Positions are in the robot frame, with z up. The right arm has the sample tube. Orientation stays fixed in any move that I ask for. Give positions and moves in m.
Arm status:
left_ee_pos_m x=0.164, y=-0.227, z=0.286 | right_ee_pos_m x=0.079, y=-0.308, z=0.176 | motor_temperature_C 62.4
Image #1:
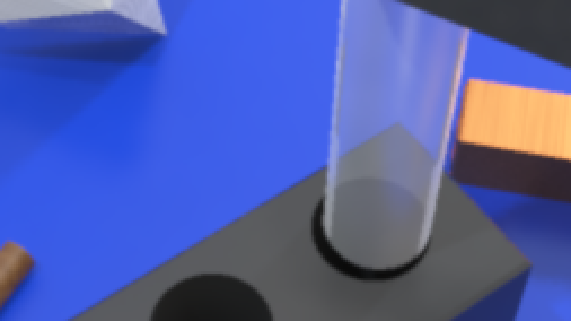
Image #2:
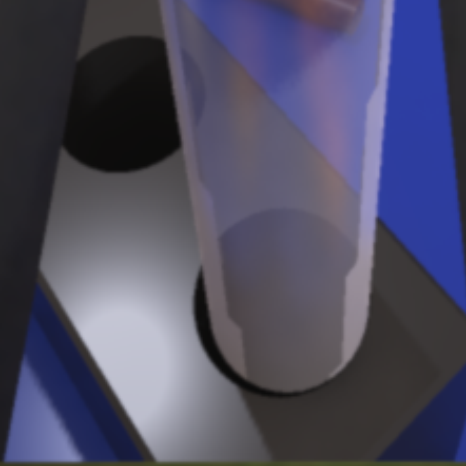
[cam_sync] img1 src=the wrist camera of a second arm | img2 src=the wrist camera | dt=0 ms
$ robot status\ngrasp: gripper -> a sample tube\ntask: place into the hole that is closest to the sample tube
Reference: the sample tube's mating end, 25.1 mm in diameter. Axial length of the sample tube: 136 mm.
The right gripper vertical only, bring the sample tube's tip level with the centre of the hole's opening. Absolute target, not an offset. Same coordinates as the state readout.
x=0.079, y=-0.308, z=0.176
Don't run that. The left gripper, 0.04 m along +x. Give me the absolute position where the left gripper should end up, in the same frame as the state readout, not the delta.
x=0.204, y=-0.227, z=0.286
